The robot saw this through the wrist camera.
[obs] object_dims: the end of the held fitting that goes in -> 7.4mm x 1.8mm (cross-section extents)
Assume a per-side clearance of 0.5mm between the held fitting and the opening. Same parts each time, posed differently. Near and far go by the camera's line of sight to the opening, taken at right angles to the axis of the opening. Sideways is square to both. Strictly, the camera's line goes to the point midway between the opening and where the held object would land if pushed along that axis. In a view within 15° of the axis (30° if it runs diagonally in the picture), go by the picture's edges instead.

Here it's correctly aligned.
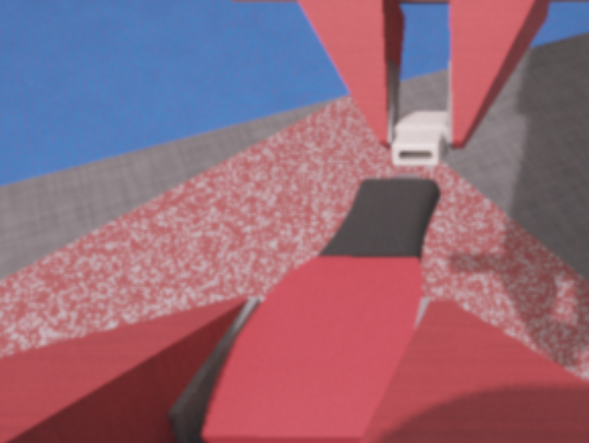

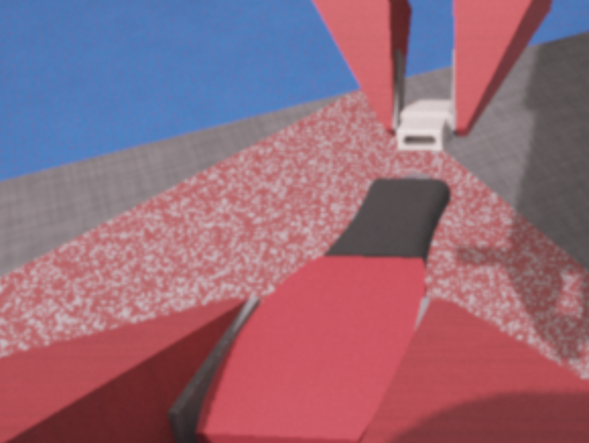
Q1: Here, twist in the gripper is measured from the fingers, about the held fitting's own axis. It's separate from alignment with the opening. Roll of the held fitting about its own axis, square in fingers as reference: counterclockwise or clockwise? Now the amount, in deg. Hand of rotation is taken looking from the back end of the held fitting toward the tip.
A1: 0°

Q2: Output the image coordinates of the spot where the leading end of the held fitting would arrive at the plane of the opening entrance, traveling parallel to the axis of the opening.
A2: [430, 149]

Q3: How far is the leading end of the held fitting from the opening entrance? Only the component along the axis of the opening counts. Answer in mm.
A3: 17.5 mm

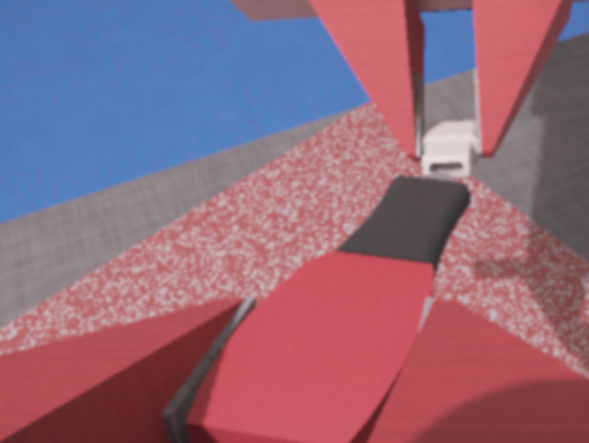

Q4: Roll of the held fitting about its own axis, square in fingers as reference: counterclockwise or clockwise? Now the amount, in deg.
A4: Clockwise, 4°

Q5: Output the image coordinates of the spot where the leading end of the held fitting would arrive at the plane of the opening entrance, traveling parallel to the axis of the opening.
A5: [446, 160]

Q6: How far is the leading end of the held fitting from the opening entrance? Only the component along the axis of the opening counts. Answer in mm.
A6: 8.8 mm

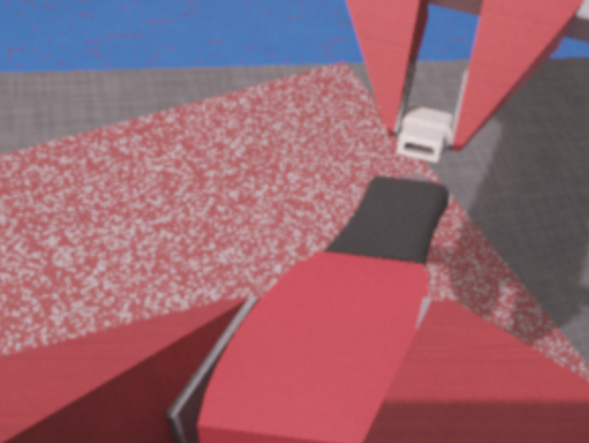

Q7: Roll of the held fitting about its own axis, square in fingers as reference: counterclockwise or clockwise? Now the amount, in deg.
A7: Clockwise, 7°

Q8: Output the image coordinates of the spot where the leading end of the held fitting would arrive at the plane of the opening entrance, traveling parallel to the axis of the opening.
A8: [430, 141]

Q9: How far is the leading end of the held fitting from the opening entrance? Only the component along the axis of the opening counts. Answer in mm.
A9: 24.6 mm
